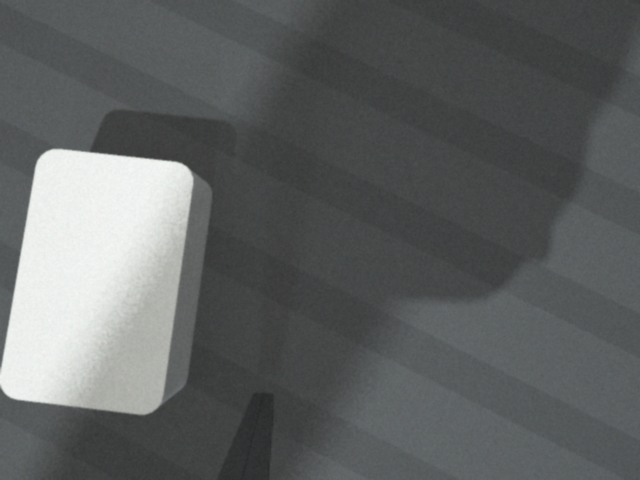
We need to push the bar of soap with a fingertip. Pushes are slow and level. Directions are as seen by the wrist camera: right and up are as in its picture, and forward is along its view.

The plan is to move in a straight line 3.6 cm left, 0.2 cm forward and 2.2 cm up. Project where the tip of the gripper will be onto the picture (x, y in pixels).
[161, 330]

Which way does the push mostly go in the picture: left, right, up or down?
left

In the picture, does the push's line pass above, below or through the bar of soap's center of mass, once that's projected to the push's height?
Below it

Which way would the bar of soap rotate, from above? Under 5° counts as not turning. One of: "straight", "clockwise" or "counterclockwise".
clockwise

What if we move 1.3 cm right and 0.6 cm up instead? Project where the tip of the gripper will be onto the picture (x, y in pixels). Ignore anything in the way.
[302, 379]
